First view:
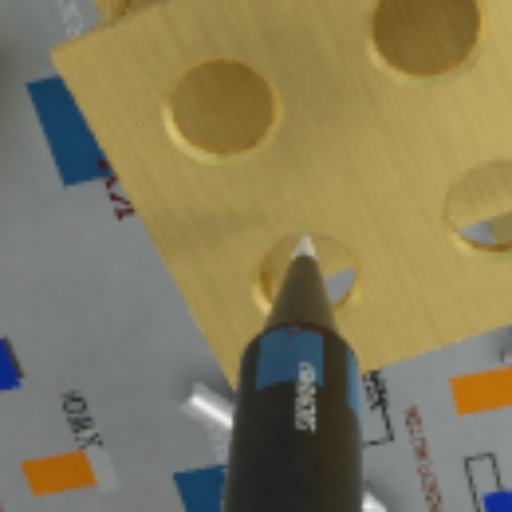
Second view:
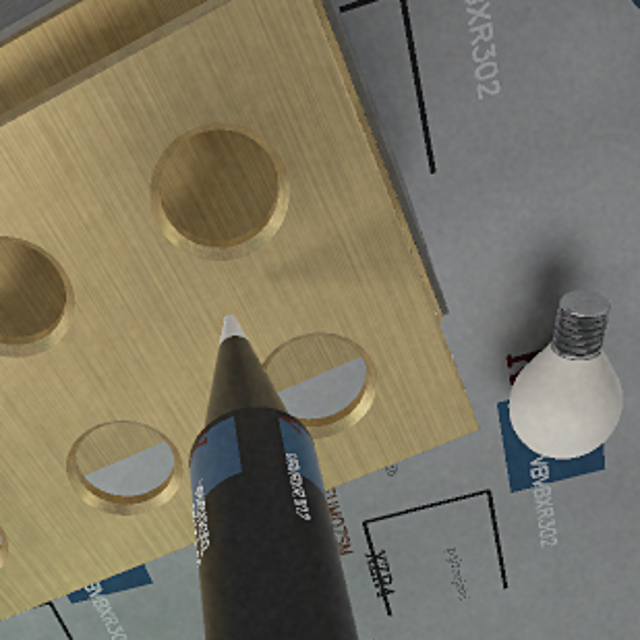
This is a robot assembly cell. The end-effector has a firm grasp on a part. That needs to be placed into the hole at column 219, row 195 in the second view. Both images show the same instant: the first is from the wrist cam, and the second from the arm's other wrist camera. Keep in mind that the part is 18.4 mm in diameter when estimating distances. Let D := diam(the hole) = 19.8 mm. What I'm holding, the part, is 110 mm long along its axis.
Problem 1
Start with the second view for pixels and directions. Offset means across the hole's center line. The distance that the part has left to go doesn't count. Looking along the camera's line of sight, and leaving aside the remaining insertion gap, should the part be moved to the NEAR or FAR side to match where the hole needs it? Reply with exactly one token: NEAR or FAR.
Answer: NEAR
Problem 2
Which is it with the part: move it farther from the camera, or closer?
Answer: Move it closer to the camera, 16.4 mm.
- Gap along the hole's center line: 11.0 mm
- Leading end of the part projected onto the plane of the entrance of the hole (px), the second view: x=227, y=287
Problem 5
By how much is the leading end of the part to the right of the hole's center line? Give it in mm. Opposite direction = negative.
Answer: 0.2
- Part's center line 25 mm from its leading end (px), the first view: x=301, y=315
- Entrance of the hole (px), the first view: x=307, y=282
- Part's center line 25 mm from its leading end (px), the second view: x=243, y=402
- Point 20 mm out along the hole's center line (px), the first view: x=309, y=341
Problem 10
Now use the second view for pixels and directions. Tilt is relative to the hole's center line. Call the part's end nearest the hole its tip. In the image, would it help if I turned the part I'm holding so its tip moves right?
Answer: Yes
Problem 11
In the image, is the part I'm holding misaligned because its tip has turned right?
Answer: No
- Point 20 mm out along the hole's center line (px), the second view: x=223, y=251
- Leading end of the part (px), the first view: x=305, y=239
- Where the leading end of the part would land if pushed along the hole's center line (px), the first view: x=304, y=210
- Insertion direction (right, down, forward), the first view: [0.04, -0.39, 0.92]
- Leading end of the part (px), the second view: x=230, y=319
